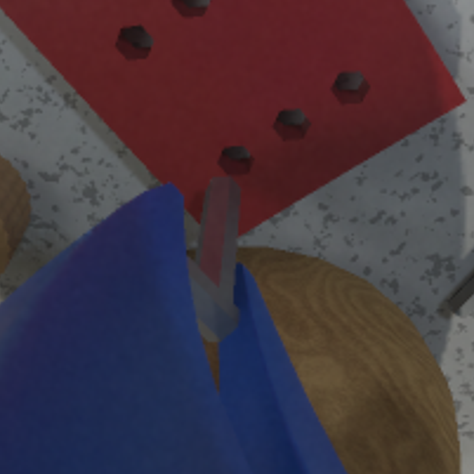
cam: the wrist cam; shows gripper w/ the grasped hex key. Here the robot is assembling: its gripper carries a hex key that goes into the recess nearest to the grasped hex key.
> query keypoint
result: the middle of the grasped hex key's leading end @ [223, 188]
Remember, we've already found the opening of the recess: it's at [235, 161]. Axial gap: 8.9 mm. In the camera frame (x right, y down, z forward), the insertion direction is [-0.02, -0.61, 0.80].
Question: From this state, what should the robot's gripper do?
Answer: Roll the hex key 2 degrees anticlockwise, as seen from its tail end. Shift the hex key 1.6 mm to the right and 1.4 mm nearer to the camera. Then slide it straight in.

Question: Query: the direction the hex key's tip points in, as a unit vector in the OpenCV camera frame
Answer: [-0.02, -0.63, 0.78]

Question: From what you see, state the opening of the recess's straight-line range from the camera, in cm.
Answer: 13.2 cm

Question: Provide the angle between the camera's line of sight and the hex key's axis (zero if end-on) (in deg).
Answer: 32 degrees

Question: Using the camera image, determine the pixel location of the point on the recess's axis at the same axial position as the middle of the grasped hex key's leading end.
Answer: [233, 183]

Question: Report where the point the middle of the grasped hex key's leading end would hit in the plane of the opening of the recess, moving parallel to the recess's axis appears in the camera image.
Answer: [226, 166]

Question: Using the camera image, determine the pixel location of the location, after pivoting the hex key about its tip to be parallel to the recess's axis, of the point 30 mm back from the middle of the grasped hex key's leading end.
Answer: [209, 291]
